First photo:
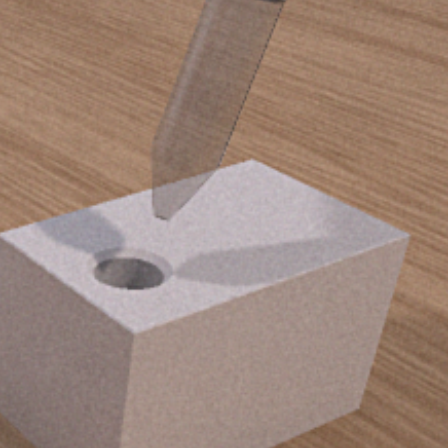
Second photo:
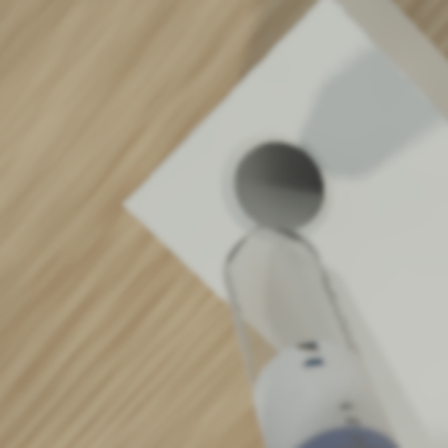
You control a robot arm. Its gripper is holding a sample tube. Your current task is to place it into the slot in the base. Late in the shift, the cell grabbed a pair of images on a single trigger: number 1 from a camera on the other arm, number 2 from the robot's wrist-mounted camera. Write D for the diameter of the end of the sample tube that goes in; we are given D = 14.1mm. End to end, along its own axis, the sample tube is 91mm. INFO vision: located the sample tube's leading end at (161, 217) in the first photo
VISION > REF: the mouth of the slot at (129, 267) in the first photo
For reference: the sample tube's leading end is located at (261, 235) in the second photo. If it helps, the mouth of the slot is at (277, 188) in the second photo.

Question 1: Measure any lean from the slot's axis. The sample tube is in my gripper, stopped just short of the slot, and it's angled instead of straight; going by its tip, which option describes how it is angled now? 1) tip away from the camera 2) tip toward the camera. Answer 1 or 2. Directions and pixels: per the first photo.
2
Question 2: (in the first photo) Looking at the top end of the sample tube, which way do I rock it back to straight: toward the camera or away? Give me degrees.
Toward the camera, 22°
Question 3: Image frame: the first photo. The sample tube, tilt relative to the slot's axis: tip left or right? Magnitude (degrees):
14 degrees left
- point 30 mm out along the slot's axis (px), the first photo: (145, 132)
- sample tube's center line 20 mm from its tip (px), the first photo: (198, 121)
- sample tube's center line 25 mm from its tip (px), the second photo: (287, 313)
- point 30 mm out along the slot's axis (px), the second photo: (220, 225)
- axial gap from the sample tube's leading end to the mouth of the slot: 0.0121 m
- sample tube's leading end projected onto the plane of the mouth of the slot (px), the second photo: (281, 220)
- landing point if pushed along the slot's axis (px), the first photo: (153, 269)
